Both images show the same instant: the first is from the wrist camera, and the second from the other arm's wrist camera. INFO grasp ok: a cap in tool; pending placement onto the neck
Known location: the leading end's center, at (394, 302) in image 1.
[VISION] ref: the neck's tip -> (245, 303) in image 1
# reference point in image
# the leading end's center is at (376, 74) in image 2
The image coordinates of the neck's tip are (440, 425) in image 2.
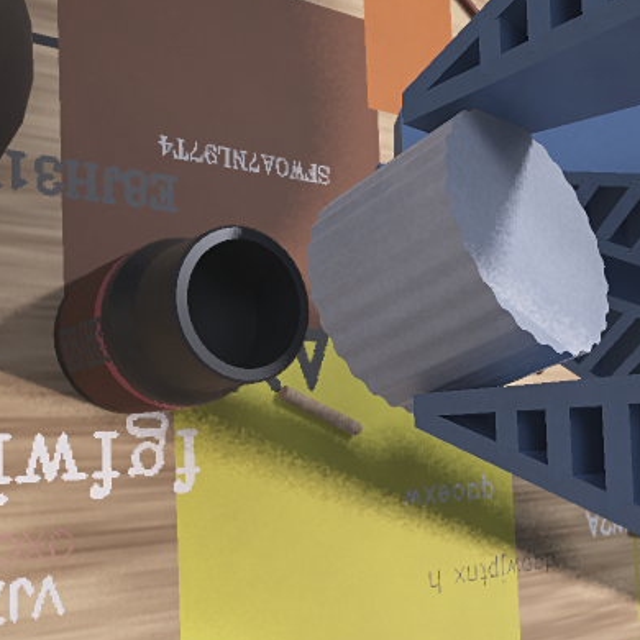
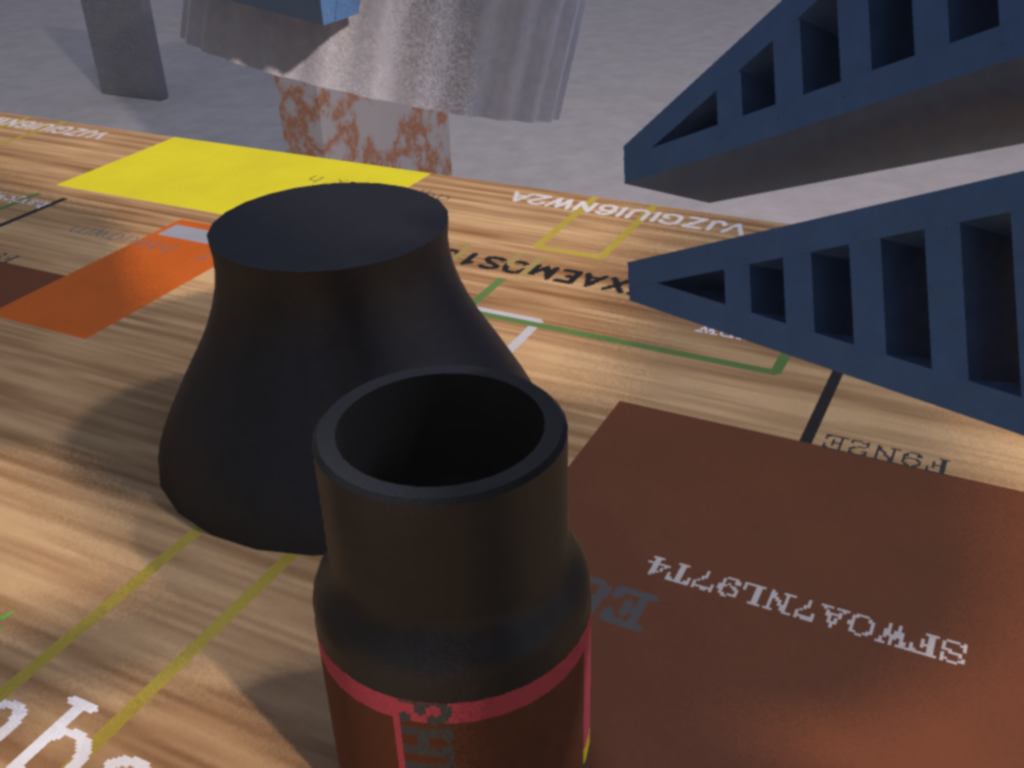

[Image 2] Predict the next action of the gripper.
Tilt the cap's back end 15° left and 7° towards the camera, pivoting on its leading end. Move the cap 4 mm right and 6 mm away from the camera. Then slide it straight on.
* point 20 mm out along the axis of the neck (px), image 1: (301, 286)
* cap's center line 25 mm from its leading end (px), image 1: (523, 233)
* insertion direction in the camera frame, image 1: [-0.58, 0.07, 0.81]
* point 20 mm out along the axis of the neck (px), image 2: (429, 281)
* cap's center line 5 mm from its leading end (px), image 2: (385, 23)
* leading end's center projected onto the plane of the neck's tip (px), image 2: (412, 453)
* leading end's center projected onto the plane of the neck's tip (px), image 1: (247, 337)
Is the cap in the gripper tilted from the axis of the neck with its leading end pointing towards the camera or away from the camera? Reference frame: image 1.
towards
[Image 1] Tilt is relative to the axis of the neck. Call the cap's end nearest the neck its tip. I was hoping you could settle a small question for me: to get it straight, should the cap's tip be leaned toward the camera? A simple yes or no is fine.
No
